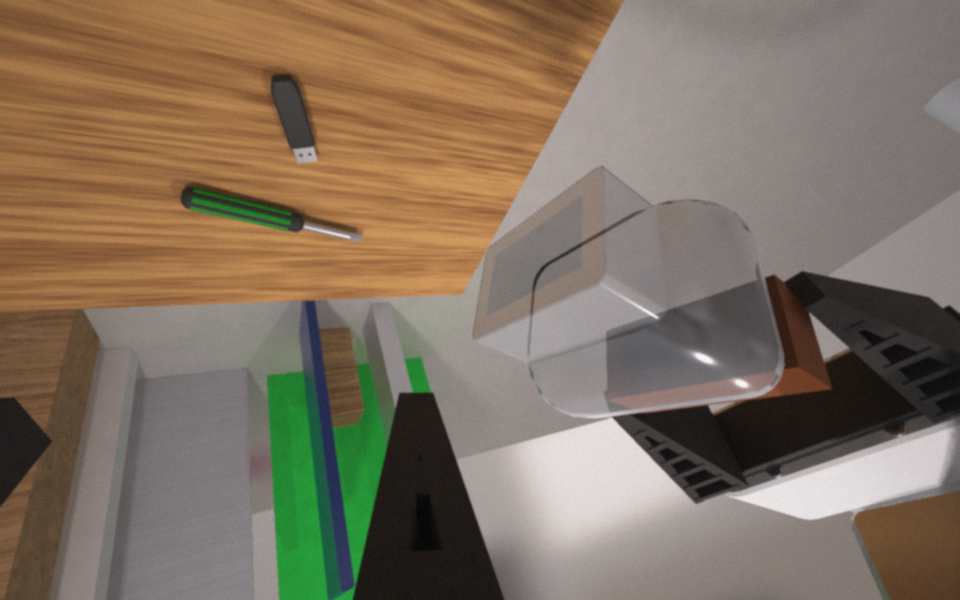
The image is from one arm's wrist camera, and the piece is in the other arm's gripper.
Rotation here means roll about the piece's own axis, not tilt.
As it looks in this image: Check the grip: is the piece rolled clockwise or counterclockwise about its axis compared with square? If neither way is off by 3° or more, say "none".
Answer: clockwise
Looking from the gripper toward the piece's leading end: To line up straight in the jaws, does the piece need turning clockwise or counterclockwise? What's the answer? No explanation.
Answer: clockwise
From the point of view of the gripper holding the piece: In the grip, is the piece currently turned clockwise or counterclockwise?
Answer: counterclockwise
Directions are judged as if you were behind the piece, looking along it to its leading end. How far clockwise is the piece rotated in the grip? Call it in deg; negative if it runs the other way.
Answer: -19
